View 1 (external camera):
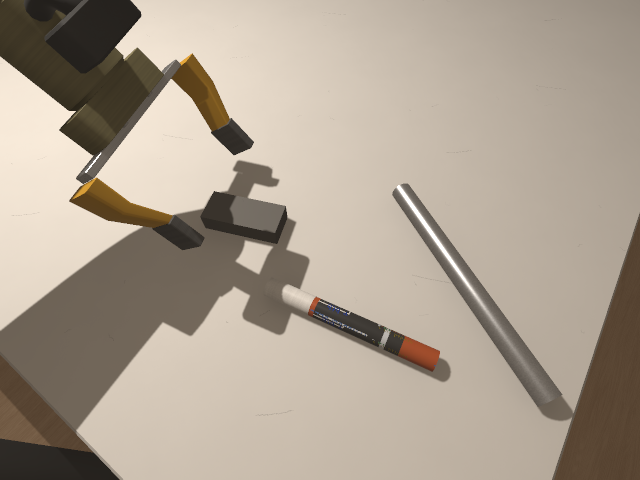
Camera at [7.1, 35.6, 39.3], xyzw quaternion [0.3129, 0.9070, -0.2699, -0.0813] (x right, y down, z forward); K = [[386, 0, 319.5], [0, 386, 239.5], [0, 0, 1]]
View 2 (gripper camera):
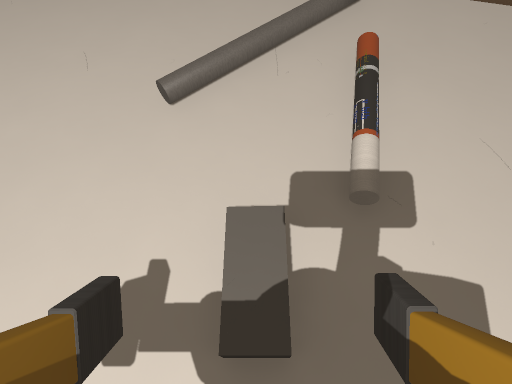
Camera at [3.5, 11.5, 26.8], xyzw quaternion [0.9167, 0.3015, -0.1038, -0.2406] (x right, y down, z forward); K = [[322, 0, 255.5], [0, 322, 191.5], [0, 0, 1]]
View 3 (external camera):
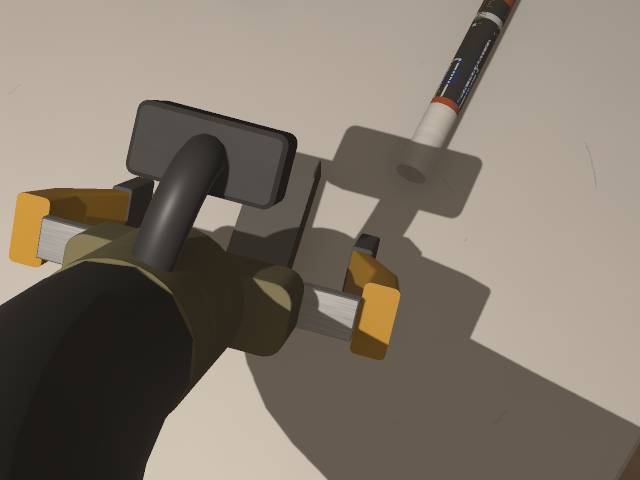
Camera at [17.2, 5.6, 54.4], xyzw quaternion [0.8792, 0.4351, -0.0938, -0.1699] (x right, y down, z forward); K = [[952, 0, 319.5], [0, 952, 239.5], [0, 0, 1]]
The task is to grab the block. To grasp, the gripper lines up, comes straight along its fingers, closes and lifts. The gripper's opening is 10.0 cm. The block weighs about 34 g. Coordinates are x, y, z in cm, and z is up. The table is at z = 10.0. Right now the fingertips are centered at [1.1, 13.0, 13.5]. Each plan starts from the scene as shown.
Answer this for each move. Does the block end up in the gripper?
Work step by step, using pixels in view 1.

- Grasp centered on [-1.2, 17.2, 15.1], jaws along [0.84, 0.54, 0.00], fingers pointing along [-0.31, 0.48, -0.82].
Open fingertips: [240, 248] and [291, 155]
Their height above the table: 5.1 cm
Way in: clear.
Between the pads: nothing. They close 4.6 cm to the side of it.
Answer: No.

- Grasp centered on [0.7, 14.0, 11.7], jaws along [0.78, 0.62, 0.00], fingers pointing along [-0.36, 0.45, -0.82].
Open fingertips: [214, 257] and [254, 170]
Their height above the table: 1.7 cm
Way in: clear.
The fingers overlap it by 0.9 cm from their tips.
Width at the pads: 3.0 cm
Once gripped, the pads press on it head-on.
Weight: about 34 g
Center of mass: [245, 217]
The pads can hold that.
Answer: Yes.

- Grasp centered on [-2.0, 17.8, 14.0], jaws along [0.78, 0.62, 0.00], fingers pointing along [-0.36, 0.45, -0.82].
Open fingertips: [262, 256] and [297, 162]
Their height above the table: 4.0 cm
Way in: clear.
Between the pads: nothing. They close 2.7 cm to the side of it.
Answer: No.

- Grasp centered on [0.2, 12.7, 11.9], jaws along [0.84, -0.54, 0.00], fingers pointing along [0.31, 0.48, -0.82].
Open fingertips: [177, 201] and [287, 193]
Their height above the table: 1.9 cm
Way in: clear.
The fingers overlap it by 0.5 cm from their tips.
They meet a corner or a slope.
That's too steep for friction to hold.
Answer: No.

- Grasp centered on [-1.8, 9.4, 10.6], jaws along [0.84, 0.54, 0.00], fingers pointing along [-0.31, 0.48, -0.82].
Open fingertips: [211, 213] and [256, 141]
Their height above the table: 0.6 cm
Way in: a finger hits the block at [205, 206].
Answer: No.

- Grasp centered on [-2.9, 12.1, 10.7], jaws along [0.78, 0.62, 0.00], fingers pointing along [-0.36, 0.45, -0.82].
Open fingertips: [241, 226] and [275, 149]
Their height above the table: 0.7 cm
Way in: a finger hits the block at [214, 220].
Answer: No.
